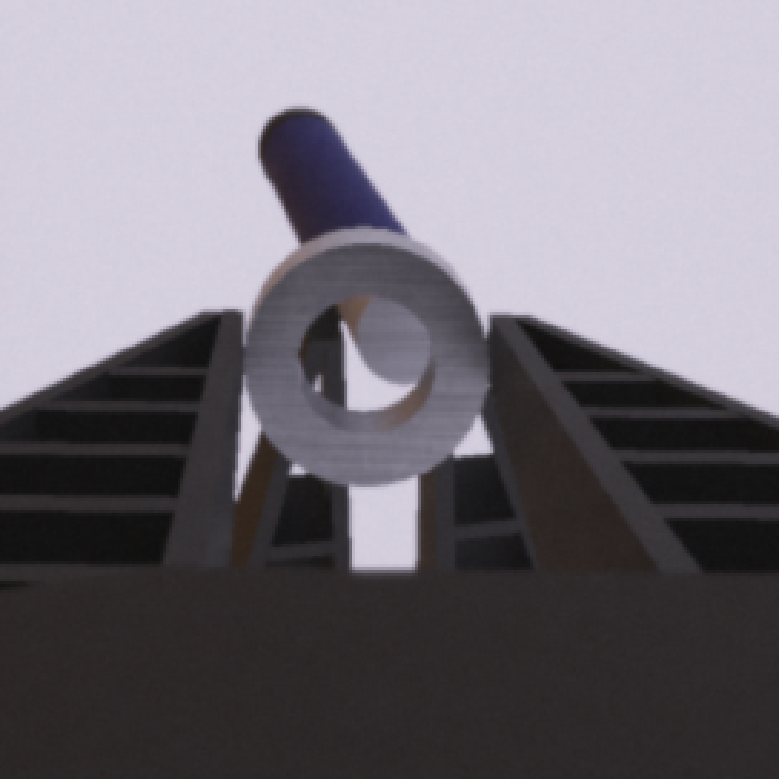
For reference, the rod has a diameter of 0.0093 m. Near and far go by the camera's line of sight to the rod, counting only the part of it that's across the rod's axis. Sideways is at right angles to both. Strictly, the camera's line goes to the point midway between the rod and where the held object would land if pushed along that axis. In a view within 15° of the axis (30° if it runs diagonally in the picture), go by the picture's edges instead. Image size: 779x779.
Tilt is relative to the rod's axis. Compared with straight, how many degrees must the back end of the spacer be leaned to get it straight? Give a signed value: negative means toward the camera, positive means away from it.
+7°
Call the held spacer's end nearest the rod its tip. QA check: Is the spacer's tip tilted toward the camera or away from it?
The tip is tilted 7° away from the camera.
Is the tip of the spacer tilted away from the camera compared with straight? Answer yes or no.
yes
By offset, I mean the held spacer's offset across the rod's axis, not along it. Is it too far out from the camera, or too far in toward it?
Too far in toward the camera, 5.2 mm.
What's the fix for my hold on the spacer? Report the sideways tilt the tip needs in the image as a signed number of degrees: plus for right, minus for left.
-5°
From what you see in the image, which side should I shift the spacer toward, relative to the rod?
The right
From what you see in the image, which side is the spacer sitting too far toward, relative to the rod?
The left
